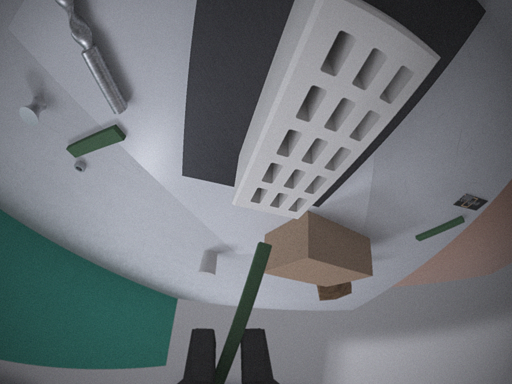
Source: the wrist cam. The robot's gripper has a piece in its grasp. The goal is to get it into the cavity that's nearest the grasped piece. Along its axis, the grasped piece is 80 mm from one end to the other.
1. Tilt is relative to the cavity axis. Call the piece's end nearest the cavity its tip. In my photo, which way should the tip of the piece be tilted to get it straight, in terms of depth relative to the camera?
Away from the camera

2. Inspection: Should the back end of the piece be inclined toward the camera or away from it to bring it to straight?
The back end should be inclined 18.4° toward the camera.

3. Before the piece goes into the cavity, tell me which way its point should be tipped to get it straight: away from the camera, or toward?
Away

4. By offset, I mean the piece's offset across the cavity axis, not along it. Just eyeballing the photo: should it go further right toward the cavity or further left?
It should go further right.

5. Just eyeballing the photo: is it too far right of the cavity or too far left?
It's too far left.

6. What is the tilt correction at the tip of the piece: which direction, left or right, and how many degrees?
Left, 12.0°
